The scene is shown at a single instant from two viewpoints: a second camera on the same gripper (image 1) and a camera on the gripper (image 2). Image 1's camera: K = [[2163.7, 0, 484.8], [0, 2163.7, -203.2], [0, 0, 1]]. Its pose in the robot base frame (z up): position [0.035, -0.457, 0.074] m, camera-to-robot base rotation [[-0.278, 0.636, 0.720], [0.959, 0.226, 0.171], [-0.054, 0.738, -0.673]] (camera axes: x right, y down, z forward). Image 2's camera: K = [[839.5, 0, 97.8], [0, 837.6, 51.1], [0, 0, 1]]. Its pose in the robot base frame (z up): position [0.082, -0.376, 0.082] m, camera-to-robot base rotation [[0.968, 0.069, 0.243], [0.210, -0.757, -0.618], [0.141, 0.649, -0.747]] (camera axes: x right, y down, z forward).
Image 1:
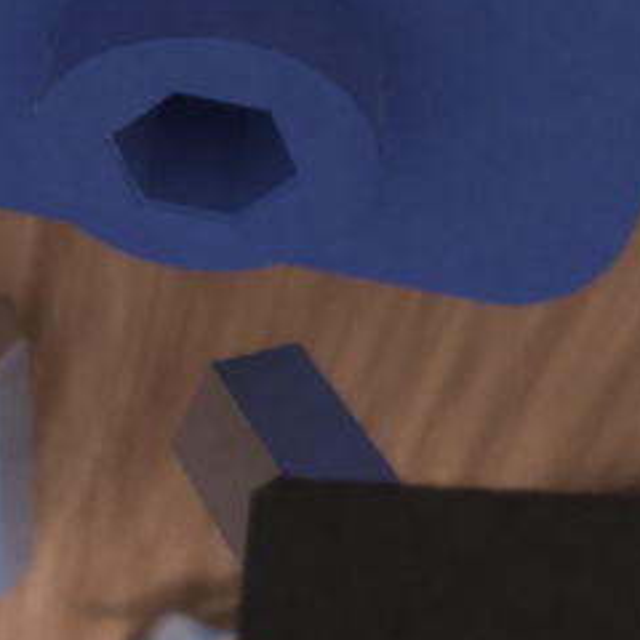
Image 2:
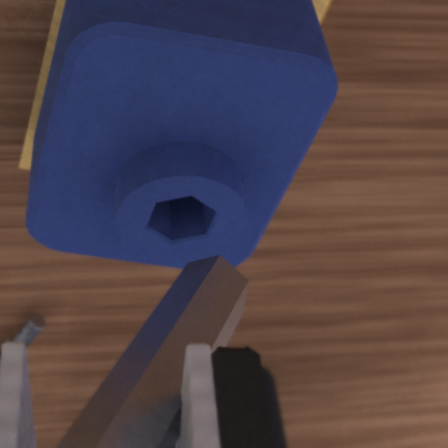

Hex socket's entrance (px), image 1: [205, 160]
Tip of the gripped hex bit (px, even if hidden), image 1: [254, 417]
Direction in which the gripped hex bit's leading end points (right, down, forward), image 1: [-0.42, -0.24, 0.88]
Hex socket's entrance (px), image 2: [181, 220]
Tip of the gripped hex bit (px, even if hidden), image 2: [216, 285]
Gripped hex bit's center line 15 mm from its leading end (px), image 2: [168, 363]
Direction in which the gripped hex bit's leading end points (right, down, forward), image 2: [0.41, -0.21, 0.89]
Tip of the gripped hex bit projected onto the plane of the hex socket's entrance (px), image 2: [207, 202]
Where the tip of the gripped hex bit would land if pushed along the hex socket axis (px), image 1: [277, 205]
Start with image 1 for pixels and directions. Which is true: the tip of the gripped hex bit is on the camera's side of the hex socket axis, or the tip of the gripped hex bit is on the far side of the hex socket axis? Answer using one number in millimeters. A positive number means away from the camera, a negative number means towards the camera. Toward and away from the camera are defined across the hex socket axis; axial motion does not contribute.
2.4
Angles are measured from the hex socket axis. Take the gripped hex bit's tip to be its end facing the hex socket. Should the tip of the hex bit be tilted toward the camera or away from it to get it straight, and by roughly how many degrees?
Toward the camera, 27°
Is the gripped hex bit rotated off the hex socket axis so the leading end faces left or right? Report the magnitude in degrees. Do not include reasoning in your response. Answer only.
21° left
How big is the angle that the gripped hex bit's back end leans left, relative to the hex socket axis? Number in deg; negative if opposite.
-21
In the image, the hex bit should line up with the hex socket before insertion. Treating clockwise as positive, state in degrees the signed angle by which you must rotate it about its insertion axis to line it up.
+12°
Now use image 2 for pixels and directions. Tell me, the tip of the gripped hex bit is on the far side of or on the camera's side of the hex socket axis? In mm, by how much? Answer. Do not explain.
2.8 mm to the camera's side
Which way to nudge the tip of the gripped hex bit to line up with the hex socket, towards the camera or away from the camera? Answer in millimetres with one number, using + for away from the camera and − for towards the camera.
2.8
